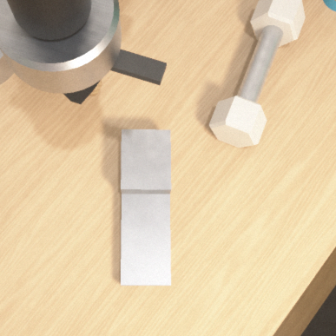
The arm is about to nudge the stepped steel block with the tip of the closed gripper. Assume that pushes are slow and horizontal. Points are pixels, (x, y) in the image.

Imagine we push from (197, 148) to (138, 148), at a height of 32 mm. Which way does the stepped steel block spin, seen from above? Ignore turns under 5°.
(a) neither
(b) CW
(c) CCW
c
